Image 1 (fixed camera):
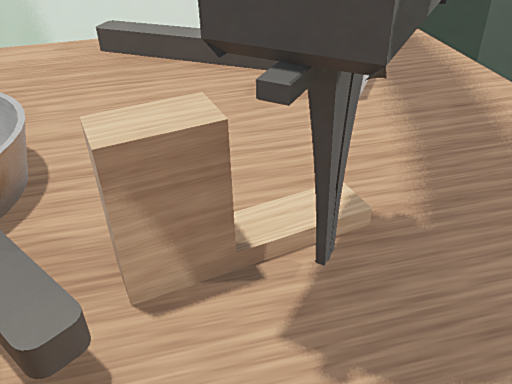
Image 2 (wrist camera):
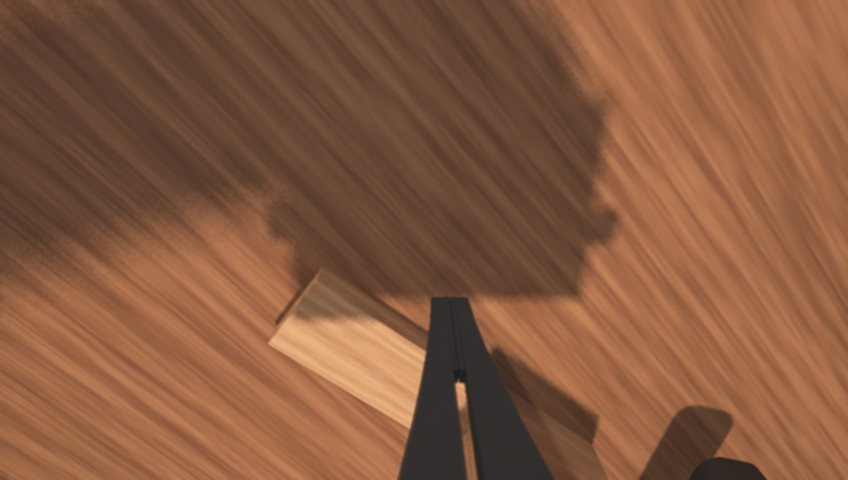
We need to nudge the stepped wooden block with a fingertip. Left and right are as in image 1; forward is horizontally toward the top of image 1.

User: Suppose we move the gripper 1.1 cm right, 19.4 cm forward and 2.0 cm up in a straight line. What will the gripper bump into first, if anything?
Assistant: The stepped wooden block
